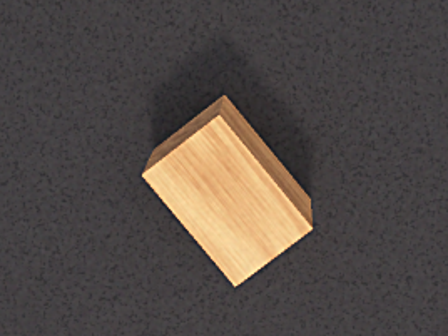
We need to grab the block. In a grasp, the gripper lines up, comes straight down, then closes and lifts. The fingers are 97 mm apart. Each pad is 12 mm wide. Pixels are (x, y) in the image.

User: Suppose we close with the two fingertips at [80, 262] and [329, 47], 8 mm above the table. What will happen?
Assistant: It's held firmly, and lifts cleanly.
